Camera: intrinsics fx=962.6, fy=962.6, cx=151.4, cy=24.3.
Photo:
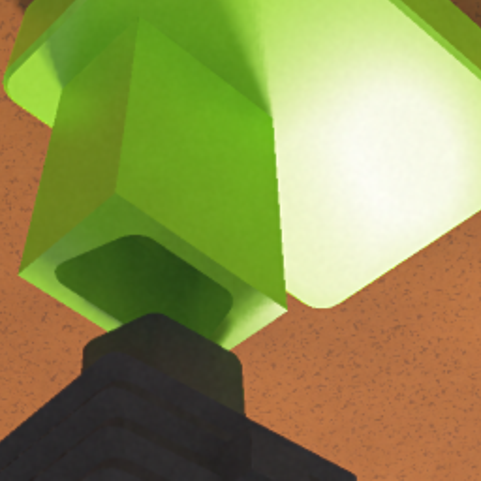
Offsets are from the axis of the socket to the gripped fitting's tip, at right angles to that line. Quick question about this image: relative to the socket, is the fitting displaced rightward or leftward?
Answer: It's displaced rightward.
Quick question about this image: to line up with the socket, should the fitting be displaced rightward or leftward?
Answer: It should be displaced leftward.
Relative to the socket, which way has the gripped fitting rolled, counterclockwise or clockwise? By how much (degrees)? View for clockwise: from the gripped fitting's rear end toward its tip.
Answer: counterclockwise, 2 deg
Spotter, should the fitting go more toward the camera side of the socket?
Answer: Yes
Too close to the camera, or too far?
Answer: Too far.
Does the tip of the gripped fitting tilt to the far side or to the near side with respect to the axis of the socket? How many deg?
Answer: near side, 1 deg
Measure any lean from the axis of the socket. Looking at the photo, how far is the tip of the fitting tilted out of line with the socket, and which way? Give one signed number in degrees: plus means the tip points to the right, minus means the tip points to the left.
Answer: -3°
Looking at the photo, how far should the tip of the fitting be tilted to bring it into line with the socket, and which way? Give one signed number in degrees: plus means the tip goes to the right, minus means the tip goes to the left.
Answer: 3°
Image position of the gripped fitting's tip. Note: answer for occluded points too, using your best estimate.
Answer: [171, 356]
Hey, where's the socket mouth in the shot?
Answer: [152, 292]
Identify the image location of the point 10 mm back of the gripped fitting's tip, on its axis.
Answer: [171, 423]
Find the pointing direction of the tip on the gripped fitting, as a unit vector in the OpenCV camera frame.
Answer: [0.02, -0.55, 0.84]
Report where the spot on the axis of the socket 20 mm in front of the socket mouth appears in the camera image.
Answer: [142, 428]
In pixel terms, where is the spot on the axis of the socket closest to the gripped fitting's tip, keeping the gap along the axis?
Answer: [151, 314]
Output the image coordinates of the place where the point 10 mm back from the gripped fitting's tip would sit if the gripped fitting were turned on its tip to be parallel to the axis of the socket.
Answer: [168, 423]
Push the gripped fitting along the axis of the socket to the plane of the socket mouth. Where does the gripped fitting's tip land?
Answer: [173, 334]
